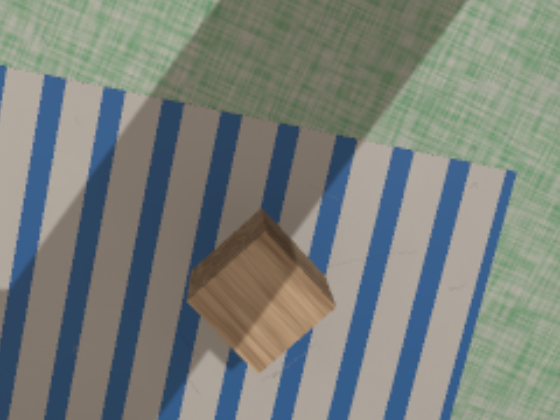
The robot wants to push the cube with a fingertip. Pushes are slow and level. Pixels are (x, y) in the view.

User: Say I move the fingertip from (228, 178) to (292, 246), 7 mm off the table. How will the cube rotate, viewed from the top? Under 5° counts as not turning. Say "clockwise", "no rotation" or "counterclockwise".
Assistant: clockwise
